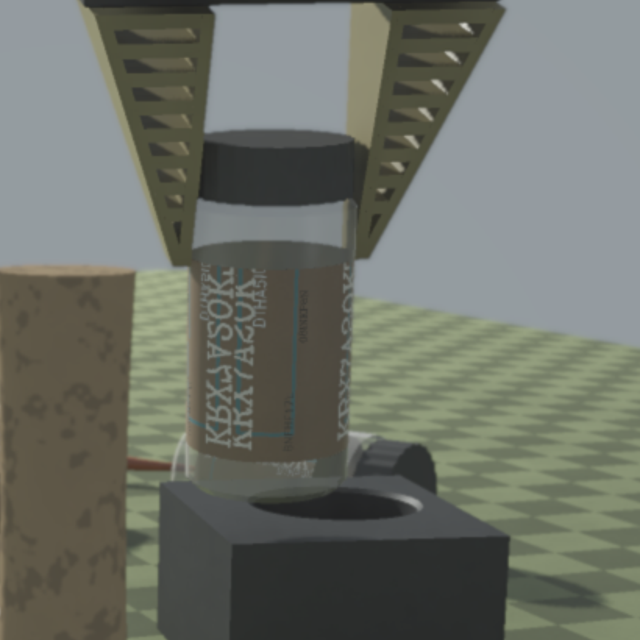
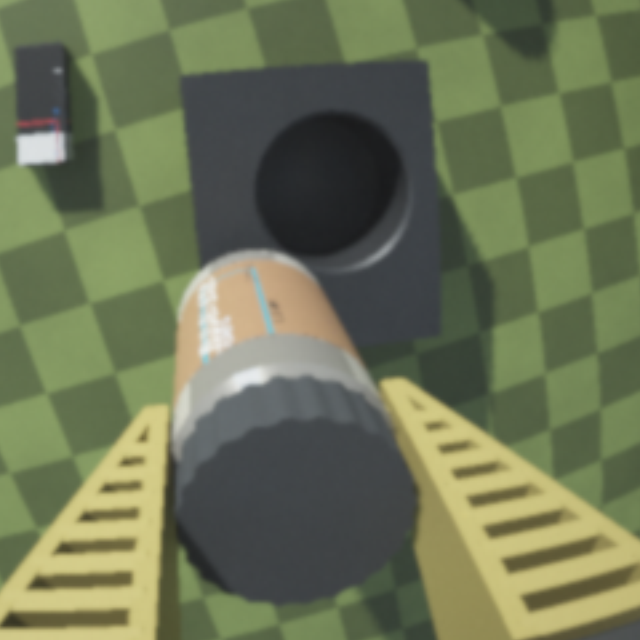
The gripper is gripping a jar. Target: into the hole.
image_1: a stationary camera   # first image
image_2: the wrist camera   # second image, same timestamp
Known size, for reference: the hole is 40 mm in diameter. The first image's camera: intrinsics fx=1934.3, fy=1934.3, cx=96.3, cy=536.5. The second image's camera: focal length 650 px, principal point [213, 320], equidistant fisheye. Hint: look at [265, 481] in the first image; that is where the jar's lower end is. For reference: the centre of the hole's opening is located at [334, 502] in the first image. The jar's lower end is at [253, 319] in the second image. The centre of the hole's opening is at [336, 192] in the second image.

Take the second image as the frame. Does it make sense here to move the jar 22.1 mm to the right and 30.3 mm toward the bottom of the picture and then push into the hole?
No. That move goes the wrong way. Tilt the jar's rear end 6.1° toward the top of the picture, pivoting on its leading end. Shift the jar 22.1 mm to the right and 30.3 mm toward the top of the picture. Then push it straight in.
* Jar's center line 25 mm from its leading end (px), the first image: [268, 373]
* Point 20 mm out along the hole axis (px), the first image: [337, 421]
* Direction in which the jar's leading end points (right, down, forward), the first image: [0.01, 0.95, 0.32]
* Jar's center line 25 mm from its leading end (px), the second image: [263, 364]
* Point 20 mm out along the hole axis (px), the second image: [357, 199]
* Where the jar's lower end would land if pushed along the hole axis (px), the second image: [248, 308]
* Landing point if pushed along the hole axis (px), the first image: [264, 529]
